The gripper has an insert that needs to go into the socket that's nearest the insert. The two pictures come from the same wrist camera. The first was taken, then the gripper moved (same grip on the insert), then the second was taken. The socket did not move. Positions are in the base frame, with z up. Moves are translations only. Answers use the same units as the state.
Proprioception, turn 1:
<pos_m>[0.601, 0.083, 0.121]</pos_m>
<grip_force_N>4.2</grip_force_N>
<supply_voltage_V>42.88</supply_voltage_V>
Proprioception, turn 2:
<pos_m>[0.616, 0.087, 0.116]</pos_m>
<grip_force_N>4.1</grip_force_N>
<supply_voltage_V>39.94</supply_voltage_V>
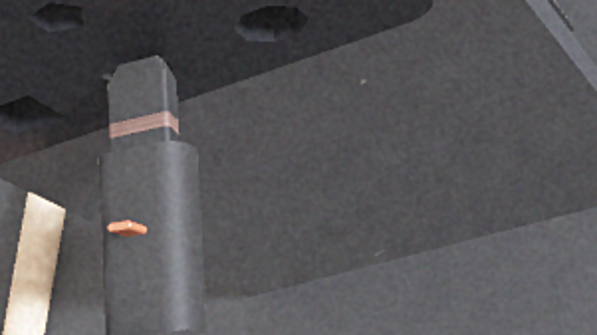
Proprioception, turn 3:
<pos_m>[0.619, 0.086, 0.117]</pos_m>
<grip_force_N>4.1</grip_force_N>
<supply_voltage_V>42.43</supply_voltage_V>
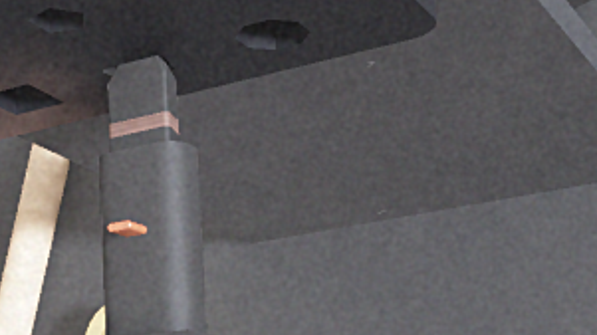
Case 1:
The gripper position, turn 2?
[0.616, 0.087, 0.116]
